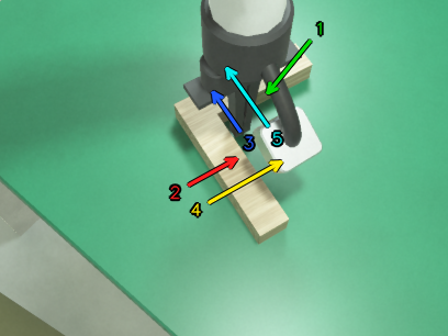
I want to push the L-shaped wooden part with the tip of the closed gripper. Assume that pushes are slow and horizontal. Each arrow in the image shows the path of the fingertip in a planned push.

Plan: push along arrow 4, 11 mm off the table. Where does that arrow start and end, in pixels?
From [209, 202] to [280, 162]

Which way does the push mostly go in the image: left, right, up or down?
right

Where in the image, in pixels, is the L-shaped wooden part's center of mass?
[241, 129]

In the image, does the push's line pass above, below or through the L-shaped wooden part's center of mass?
Below it

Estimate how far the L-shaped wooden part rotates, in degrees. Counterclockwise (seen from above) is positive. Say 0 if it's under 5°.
32
